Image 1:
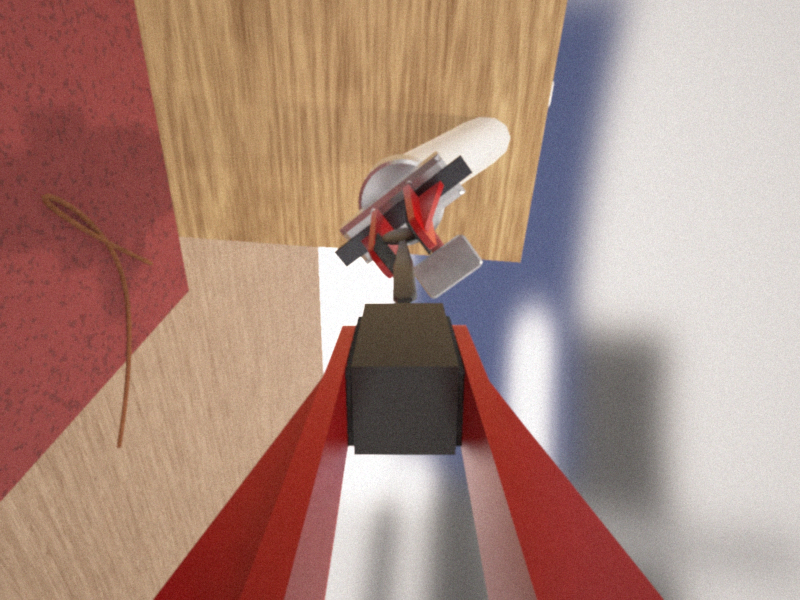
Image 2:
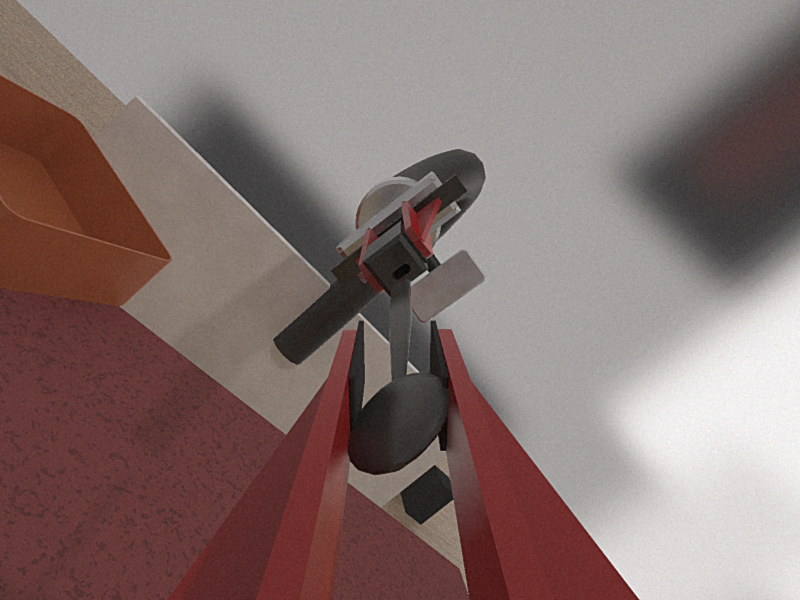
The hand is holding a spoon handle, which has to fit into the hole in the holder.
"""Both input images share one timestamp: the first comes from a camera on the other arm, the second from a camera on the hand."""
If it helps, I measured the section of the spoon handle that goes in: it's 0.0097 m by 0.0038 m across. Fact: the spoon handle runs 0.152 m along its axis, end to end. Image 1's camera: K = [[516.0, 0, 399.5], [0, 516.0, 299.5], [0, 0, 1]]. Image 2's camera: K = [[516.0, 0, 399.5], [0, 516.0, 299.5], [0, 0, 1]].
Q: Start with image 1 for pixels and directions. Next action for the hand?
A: Twist the spoon handle 9.4 deg counterclockwise, as seen from its tail end. Then push it straight in.
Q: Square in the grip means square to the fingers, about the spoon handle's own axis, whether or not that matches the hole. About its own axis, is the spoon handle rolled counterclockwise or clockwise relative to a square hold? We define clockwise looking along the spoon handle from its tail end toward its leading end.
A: Counterclockwise
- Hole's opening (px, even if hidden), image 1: (406, 323)
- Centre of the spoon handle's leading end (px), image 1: (404, 300)
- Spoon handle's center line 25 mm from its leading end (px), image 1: (404, 282)
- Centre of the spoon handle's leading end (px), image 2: (401, 283)
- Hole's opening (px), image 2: (401, 271)
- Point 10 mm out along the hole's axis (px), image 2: (401, 276)
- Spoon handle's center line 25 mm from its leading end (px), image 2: (400, 297)
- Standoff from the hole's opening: 24.1 mm
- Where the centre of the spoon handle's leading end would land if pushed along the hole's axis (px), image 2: (401, 272)
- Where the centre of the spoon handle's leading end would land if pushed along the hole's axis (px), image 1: (405, 322)
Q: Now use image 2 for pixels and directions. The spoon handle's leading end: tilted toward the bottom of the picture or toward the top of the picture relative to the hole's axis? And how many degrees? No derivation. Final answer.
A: 0.1 deg up
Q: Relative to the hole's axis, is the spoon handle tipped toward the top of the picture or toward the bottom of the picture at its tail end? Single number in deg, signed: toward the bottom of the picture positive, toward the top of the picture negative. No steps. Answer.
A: 0.1
